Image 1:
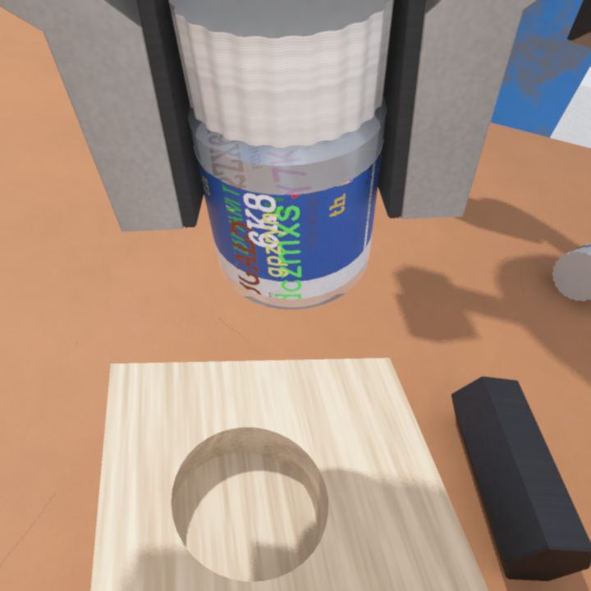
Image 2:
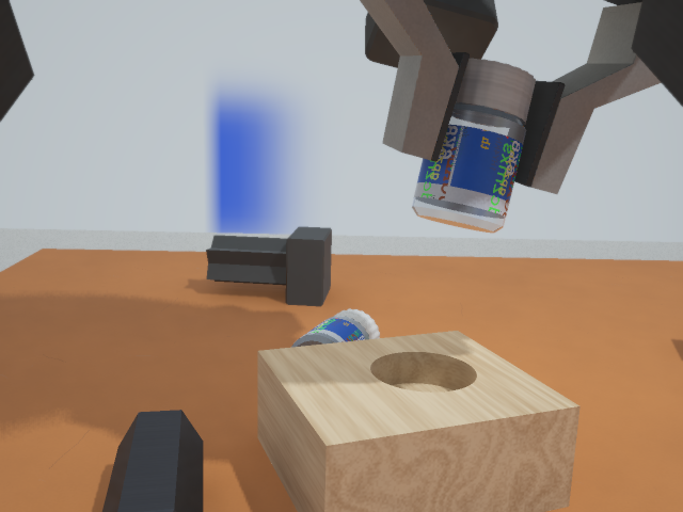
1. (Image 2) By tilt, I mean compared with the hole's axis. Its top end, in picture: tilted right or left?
right

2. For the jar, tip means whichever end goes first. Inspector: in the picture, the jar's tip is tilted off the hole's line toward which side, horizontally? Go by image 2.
Left

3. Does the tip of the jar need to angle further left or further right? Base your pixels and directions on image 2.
Further right

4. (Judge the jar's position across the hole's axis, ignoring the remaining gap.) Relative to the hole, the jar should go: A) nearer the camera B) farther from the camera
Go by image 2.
B

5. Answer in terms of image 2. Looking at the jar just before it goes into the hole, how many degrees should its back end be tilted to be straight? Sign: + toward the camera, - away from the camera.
+13°

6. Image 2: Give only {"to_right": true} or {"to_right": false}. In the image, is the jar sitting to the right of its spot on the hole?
{"to_right": true}

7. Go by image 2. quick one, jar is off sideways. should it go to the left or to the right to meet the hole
to the left

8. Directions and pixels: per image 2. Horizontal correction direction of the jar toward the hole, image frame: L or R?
L
